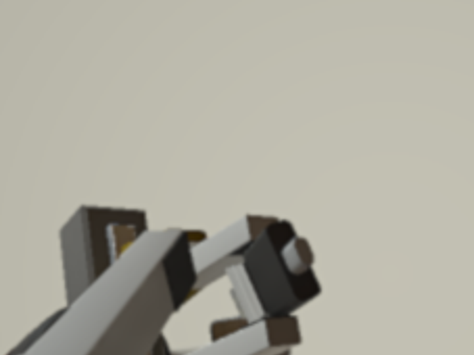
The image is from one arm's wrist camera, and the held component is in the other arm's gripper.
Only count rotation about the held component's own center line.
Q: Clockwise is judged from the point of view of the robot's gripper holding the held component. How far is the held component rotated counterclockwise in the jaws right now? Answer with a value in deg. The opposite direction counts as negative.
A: -14

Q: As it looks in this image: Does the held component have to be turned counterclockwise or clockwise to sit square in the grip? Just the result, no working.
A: Clockwise
